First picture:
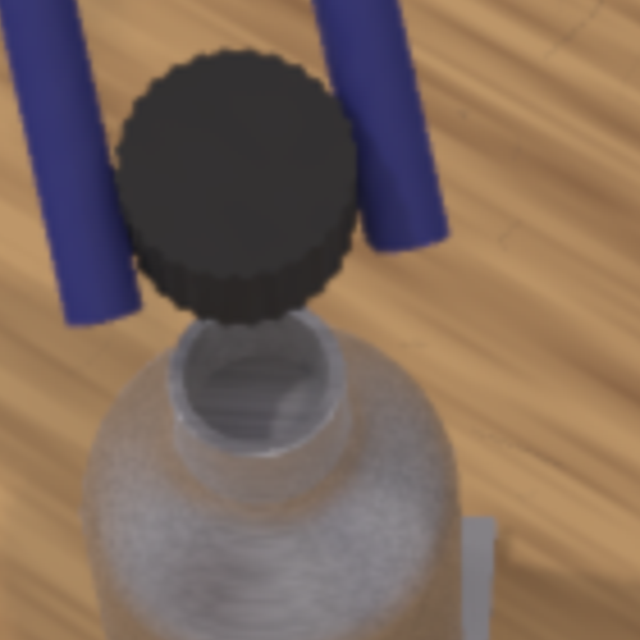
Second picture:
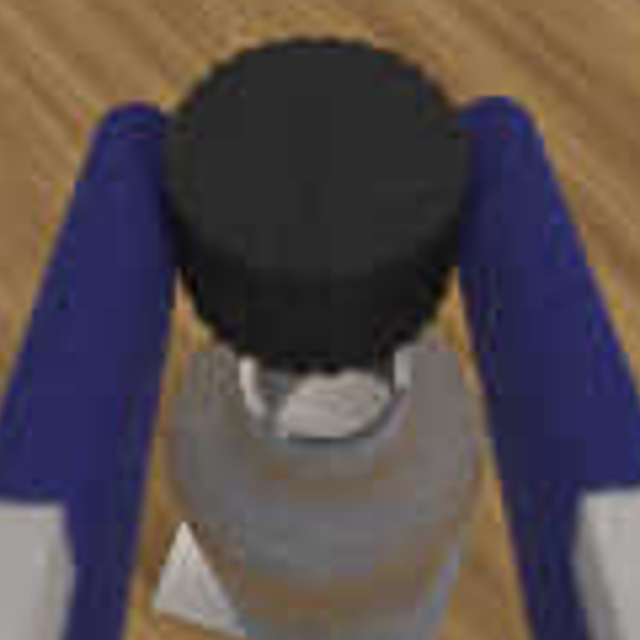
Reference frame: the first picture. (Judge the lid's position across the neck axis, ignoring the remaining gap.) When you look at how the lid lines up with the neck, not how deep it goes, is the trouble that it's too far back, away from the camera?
Yes
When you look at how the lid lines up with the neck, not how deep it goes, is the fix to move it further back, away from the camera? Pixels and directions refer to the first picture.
No
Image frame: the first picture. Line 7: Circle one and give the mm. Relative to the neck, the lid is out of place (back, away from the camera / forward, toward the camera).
Back, away from the camera, 1.5 mm
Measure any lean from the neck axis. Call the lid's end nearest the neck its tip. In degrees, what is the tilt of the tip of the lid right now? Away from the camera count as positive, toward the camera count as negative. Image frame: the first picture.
+10°
